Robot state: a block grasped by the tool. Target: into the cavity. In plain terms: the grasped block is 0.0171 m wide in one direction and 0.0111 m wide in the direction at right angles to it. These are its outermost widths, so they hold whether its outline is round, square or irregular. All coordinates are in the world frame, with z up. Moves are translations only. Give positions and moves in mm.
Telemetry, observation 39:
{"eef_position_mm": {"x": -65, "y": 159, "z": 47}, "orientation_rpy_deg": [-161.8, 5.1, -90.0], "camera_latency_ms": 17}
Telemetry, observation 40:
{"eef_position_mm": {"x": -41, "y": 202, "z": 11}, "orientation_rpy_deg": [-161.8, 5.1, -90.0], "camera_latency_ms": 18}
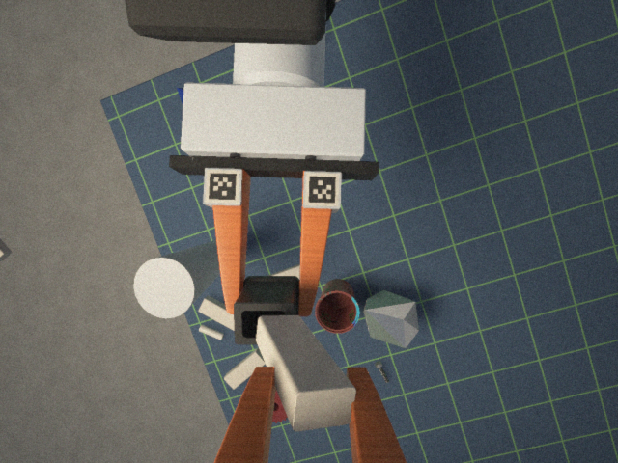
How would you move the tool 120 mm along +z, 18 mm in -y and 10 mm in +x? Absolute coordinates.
{"x": -31, "y": 184, "z": 131}

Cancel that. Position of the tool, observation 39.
{"x": -65, "y": 159, "z": 47}
